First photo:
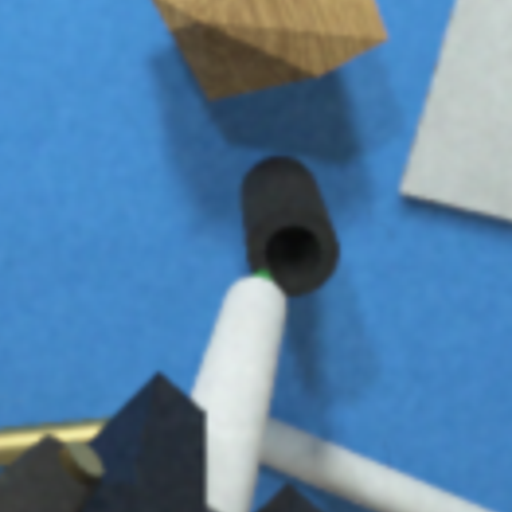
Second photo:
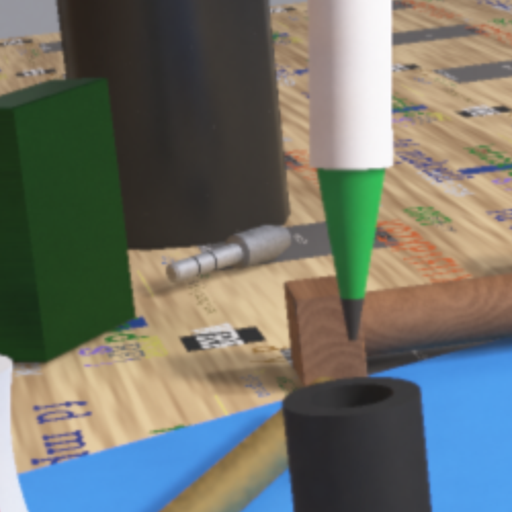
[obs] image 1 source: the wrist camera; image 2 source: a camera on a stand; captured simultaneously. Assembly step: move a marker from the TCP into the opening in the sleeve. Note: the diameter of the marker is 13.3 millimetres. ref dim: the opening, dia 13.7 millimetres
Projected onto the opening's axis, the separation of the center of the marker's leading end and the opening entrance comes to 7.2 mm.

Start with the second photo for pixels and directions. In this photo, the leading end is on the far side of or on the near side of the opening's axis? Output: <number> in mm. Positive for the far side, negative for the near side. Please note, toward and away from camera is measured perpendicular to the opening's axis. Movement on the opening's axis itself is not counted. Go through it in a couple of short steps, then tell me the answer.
The second photo: leading end at [352, 340], opening at [351, 395]
The first photo: leading end at [264, 270], opening at [293, 252]
Let g be the gap along the axis, d the offset away from the second photo's camera, and s the offset to the right in the second photo
s ≈ 1.1 mm
In the second photo it looks 8.9 mm out along the axis: 0.96 g + 0.27 d = 8.9
In the first photo it looks -7.5 mm across the axis (right is positive): -0.98 d - 0.21 s = -7.5
Solving: g = 7.2 mm, d = 7.4 mm
Final answer: +7.4
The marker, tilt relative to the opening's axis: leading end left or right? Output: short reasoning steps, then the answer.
Leading end at [352, 340]
50 mm back along its center line: [349, 31]
If it were straight, that would be at [322, 35]
The difference has a component of 27.3 px right
At about 6.3 px/mm, that's 27.3 / 6.3 = 4.3 mm
Its tail end leans asin(4.3 / 50) = 5° that way, so its leading end points left
Final answer: Left
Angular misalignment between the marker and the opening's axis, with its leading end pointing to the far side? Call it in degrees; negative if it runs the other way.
-5
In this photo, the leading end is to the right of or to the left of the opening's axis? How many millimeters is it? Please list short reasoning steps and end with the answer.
Leading end at [352, 340], opening at [351, 395]
Gap along the axis ≈ 7.2 mm
Pushed straight in, it lands at [356, 383]
Its miss has a component of 6.7 px right
Scale that way ≈ 6.16 px/mm
Offset = 6.7 / 6.16 = 1.1 mm
Final answer: 1.1 mm right
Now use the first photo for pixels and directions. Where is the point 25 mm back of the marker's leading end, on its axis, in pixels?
[256, 302]
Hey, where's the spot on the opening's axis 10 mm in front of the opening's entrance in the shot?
[296, 265]
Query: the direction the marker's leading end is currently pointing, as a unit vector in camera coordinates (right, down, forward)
[0.15, -0.19, 0.97]
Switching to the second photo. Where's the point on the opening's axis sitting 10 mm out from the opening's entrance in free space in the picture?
[345, 335]
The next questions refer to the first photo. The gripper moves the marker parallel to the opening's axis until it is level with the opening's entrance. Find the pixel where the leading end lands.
[263, 261]
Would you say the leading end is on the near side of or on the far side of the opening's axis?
Far side
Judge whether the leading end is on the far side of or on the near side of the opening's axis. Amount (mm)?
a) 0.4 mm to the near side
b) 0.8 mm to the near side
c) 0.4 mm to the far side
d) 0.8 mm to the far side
d
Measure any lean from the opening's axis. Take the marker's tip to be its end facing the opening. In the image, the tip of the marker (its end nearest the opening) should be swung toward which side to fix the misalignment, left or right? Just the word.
left
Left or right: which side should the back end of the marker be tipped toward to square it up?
Right
